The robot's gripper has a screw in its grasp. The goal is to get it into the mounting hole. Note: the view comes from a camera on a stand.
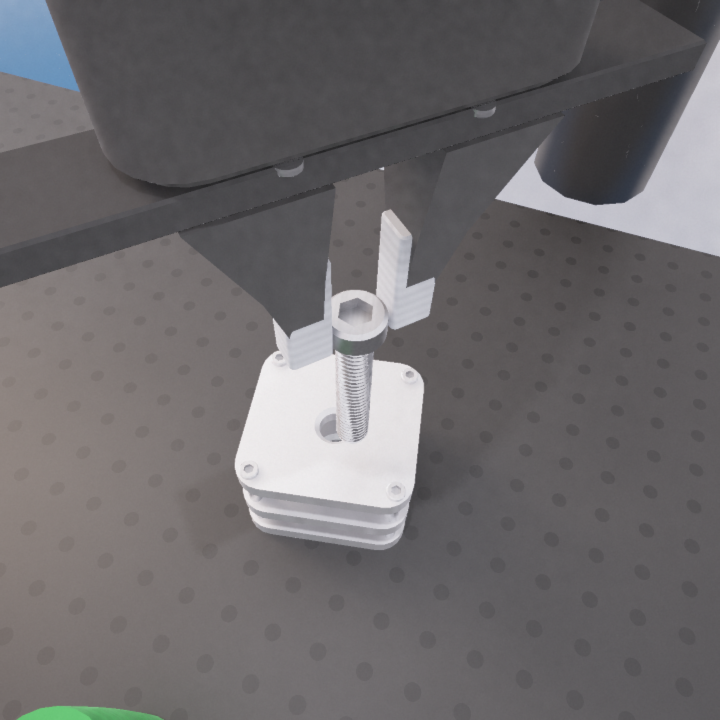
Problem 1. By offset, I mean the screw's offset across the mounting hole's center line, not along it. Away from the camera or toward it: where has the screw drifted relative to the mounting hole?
Toward it
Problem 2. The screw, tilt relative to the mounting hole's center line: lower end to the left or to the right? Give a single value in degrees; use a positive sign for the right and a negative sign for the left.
0
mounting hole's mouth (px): [335, 425]
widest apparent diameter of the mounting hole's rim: 33 px
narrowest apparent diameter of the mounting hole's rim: 29 px
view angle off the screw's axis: 29°
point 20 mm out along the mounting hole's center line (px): [334, 393]
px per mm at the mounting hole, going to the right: 3.0
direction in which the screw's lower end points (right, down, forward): [-0.02, 0.58, 0.81]
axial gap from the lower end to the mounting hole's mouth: 14 mm
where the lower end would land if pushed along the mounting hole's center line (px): [351, 450]
